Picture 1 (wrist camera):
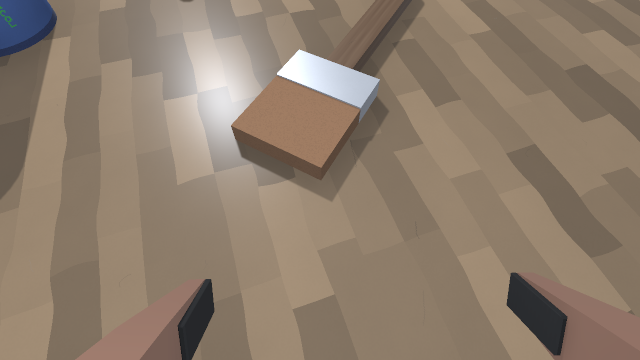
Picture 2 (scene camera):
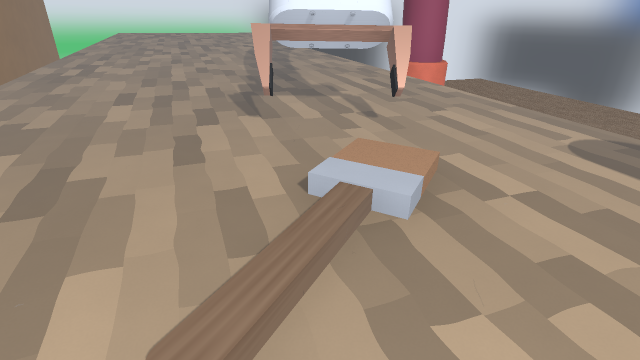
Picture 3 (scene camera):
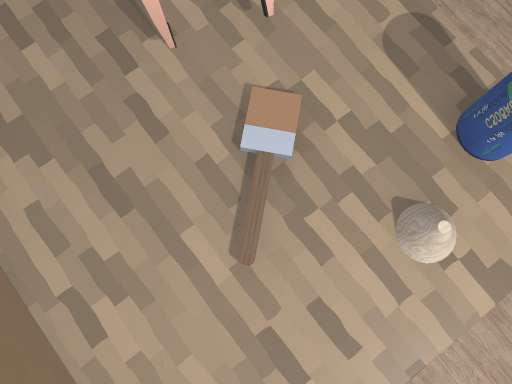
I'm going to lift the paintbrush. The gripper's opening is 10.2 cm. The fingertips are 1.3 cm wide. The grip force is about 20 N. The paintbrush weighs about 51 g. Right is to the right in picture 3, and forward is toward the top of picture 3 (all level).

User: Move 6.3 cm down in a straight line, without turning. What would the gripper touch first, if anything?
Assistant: The table
